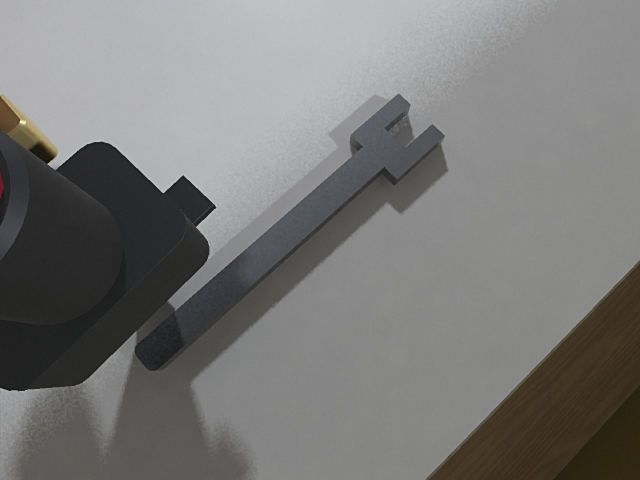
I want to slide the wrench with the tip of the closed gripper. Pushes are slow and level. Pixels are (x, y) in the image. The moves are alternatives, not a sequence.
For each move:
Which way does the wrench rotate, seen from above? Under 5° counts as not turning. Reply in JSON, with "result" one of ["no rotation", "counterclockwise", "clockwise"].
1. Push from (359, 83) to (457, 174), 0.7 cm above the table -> {"result": "clockwise"}
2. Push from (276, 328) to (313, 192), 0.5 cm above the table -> {"result": "no rotation"}
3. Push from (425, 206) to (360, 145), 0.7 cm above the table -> {"result": "counterclockwise"}
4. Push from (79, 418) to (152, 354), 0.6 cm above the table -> {"result": "no rotation"}
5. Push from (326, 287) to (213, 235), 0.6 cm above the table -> {"result": "clockwise"}
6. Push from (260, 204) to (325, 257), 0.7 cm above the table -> {"result": "counterclockwise"}
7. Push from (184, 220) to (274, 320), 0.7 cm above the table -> {"result": "counterclockwise"}
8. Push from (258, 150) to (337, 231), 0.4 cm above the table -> {"result": "clockwise"}
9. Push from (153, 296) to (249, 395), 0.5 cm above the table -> {"result": "counterclockwise"}
